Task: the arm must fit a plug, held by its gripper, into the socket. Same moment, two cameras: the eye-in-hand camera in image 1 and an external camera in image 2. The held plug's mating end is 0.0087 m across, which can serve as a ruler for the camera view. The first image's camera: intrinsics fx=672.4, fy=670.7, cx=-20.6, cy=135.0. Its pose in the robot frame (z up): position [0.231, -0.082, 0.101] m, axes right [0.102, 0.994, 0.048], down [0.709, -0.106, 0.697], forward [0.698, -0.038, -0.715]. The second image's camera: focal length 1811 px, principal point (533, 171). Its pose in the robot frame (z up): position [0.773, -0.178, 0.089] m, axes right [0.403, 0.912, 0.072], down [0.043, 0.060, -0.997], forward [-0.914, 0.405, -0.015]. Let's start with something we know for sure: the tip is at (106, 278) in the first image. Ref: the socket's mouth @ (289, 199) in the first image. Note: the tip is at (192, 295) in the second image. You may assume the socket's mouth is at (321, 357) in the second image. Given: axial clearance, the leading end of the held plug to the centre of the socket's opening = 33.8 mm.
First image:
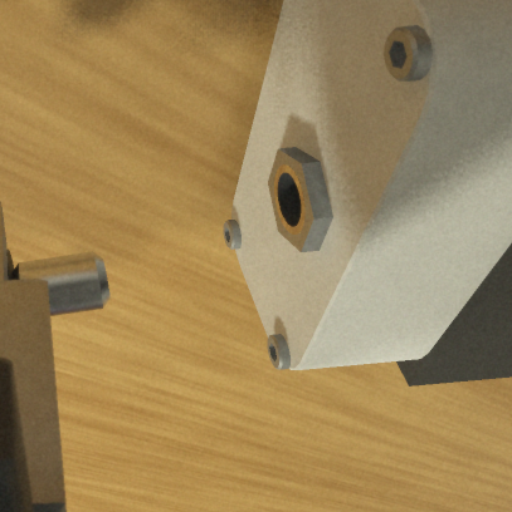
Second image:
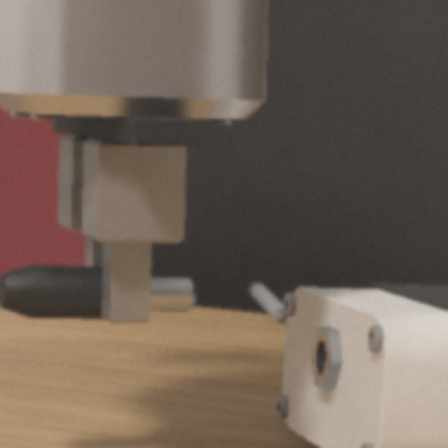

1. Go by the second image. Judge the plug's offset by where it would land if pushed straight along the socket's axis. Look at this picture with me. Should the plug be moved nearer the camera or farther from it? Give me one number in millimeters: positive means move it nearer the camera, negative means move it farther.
+2.6 mm

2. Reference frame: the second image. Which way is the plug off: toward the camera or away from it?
Away from the camera, 2.6 mm.

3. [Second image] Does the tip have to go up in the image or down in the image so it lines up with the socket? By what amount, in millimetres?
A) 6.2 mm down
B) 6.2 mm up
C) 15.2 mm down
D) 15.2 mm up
C

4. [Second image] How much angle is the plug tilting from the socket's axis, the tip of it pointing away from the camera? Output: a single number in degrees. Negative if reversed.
5

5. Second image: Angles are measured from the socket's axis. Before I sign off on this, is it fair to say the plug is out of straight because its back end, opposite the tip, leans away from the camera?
No
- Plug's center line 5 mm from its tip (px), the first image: (73, 283)
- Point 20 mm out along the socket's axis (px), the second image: (245, 356)
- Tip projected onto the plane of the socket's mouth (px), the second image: (320, 299)
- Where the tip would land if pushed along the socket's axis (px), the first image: (332, 256)
